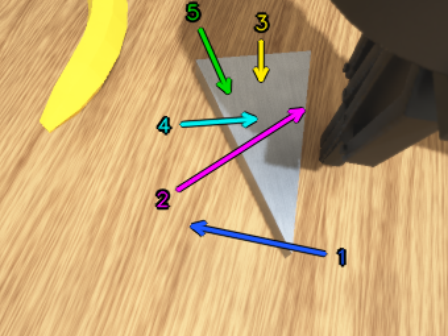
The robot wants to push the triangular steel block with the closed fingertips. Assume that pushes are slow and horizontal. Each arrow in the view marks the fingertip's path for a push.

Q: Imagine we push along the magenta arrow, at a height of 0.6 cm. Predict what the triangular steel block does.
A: It slides, and turns counterclockwise by about 40° (seen from above).

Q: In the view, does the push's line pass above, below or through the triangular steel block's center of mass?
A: Below it

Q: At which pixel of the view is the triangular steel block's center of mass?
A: (261, 116)

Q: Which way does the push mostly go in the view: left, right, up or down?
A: right

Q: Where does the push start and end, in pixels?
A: From (178, 189) to (302, 110)
